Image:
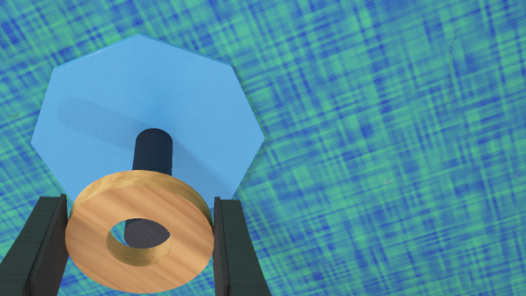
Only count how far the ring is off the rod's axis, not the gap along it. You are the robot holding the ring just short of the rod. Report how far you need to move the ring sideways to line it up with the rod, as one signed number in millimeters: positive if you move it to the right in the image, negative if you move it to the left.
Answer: +1.7 mm
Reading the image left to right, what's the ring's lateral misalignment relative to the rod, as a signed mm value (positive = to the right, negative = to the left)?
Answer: -1.7 mm
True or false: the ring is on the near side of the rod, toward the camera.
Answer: True
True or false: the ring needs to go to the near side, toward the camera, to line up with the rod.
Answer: False
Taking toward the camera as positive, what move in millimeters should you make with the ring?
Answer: -26.7 mm
